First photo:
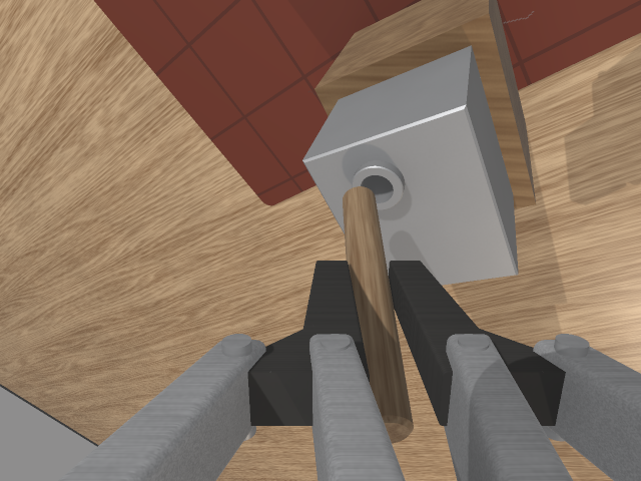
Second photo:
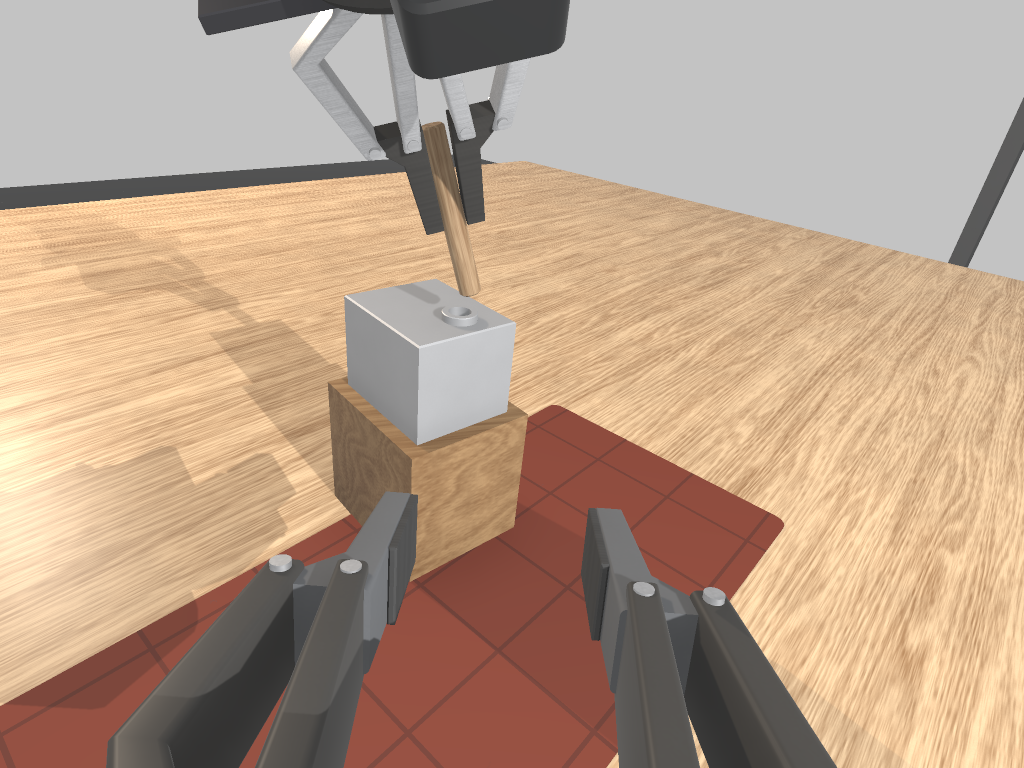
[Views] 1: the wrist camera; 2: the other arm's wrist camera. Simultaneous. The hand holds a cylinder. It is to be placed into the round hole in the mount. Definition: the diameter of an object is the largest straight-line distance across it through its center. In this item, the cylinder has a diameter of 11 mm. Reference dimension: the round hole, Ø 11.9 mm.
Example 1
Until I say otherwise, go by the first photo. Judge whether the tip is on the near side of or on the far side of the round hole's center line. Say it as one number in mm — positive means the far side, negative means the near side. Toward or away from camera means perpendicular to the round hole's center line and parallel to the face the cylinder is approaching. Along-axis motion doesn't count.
-2.4
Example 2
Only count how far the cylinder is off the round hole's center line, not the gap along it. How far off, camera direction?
2.4 mm too close to the camera.
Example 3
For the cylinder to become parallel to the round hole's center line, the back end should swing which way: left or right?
Left
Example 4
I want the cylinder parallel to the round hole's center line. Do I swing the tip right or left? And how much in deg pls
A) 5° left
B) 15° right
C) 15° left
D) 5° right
B
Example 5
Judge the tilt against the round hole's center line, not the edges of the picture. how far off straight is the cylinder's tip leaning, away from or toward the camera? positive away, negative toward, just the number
+5°
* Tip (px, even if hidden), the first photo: (358, 198)
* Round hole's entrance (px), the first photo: (376, 189)
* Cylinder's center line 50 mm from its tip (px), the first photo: (372, 316)
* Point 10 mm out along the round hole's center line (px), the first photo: (371, 206)
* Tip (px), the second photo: (470, 292)
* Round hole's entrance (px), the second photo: (460, 311)
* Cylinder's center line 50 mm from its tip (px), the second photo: (447, 192)
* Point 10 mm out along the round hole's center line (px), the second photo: (461, 292)
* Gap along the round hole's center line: 11.5 mm
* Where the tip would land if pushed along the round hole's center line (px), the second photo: (469, 313)
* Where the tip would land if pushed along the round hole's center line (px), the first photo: (365, 179)
